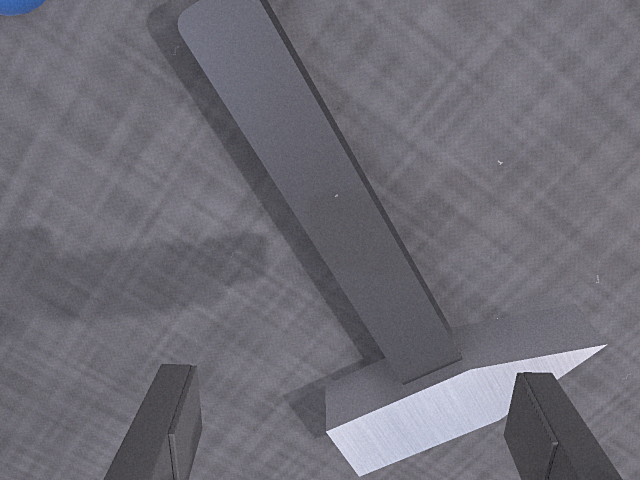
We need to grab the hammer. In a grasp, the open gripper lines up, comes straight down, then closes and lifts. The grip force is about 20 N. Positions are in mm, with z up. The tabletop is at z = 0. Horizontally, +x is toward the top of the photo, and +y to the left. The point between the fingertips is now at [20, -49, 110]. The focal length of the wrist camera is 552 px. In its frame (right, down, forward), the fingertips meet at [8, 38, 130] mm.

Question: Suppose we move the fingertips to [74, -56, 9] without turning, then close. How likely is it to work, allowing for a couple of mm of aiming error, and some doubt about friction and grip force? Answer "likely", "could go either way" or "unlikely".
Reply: unlikely

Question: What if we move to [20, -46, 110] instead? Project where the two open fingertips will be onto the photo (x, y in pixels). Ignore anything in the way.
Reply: [185, 397] and [494, 404]
